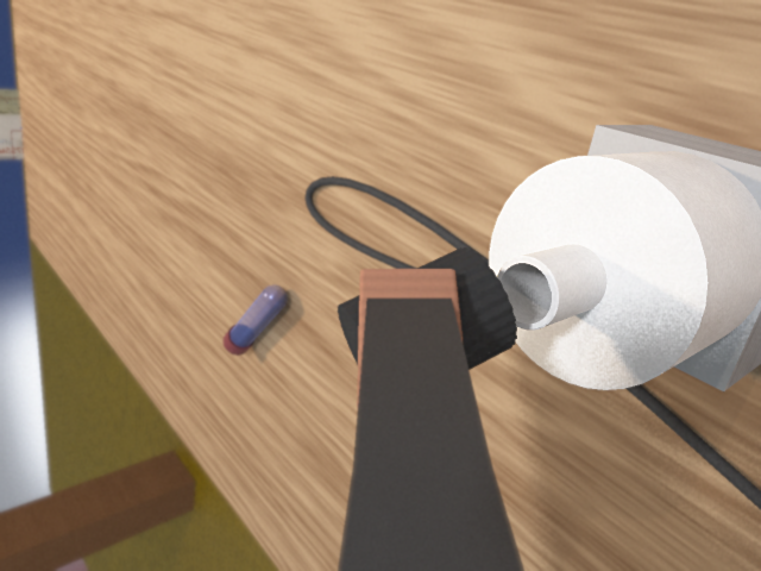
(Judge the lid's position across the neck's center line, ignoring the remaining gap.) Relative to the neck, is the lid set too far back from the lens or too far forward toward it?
Too far back from the lens, 4.7 mm.
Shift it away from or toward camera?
Toward
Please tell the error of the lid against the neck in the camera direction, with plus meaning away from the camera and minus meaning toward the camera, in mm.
+4.7 mm
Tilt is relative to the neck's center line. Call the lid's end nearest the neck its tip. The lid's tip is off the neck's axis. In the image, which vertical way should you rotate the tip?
Down
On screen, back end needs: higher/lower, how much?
Higher, 9°
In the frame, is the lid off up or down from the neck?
up
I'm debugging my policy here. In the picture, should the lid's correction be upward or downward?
Downward
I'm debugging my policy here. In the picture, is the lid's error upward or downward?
Upward
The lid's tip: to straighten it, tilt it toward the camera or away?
Away, by 28°.
